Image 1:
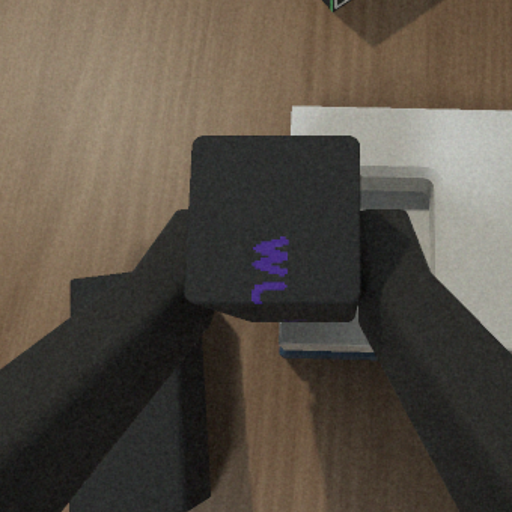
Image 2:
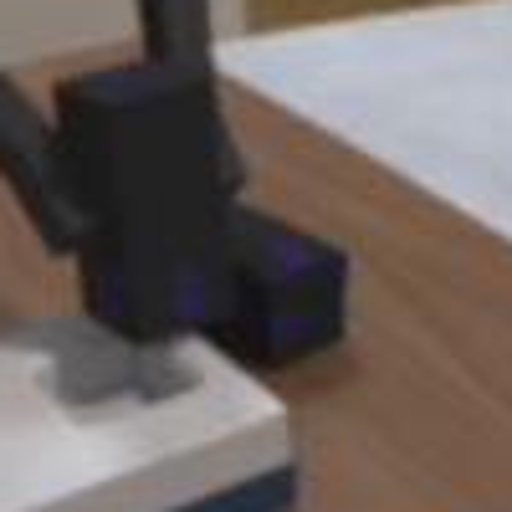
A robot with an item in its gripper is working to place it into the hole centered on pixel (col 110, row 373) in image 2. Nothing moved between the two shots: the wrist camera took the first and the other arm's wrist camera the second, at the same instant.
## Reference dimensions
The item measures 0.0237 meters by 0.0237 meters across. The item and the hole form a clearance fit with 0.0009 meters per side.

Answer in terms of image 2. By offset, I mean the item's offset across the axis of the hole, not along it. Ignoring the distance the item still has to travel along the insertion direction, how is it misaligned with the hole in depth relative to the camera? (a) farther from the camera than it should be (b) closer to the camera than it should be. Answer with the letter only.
a
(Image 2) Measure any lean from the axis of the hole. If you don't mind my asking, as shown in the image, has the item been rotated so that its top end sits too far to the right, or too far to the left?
Its top end sits 3° too far to the left.
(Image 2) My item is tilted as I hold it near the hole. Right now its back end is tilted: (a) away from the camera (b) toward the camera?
a
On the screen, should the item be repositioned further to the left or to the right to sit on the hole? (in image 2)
It should be repositioned further to the left.
